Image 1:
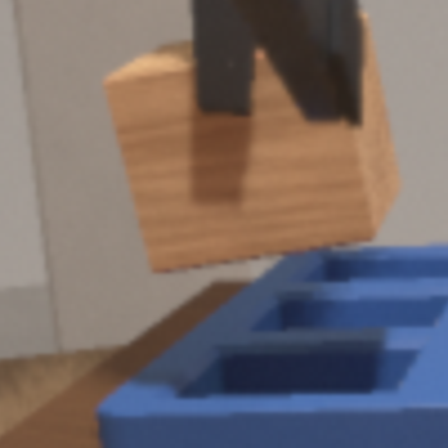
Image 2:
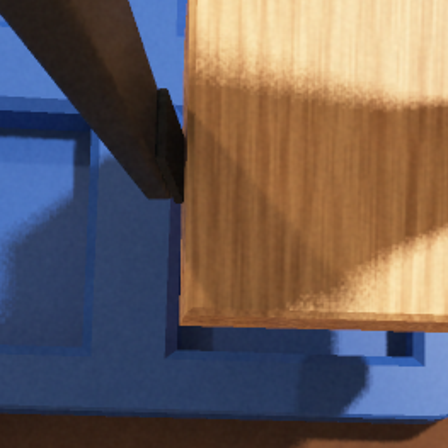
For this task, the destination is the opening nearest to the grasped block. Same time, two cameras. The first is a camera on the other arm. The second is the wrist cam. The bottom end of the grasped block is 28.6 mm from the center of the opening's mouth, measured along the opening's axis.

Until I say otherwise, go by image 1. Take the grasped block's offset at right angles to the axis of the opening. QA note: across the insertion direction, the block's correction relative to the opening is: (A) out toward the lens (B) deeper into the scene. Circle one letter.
B

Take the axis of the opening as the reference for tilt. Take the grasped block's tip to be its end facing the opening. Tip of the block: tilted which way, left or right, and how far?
8° to the right

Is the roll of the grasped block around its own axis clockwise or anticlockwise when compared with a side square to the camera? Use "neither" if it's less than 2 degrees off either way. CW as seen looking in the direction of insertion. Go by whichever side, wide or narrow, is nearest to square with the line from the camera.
Clockwise

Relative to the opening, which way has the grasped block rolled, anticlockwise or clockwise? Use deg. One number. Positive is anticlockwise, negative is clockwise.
+1

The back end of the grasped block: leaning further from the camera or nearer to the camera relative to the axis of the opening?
Nearer

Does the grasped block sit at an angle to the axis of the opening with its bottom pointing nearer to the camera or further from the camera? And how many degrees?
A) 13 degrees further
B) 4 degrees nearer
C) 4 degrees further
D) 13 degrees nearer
C

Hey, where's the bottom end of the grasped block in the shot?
(284,231)

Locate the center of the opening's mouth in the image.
(298,366)

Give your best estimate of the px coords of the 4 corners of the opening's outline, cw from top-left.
(163,396), (219,346), (419,340), (389,390)

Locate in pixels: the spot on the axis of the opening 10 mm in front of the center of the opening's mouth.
(294,319)

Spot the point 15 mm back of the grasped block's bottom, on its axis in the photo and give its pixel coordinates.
(267,158)

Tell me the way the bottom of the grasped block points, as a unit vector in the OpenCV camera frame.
[0.16, 0.92, 0.35]

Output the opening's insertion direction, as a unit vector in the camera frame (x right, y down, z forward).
[0.04, 0.96, 0.27]

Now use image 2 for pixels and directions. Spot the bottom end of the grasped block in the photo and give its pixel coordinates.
(318,194)

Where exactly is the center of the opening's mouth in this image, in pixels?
(299,235)

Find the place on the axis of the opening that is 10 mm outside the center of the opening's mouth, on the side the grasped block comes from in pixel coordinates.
(301,222)

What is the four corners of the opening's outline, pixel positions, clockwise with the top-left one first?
(183,115), (417,127), (414,356), (175,348)

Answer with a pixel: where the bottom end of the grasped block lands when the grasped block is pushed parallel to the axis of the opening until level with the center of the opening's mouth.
(309,236)

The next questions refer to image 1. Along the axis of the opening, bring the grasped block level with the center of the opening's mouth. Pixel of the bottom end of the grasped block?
(296,369)
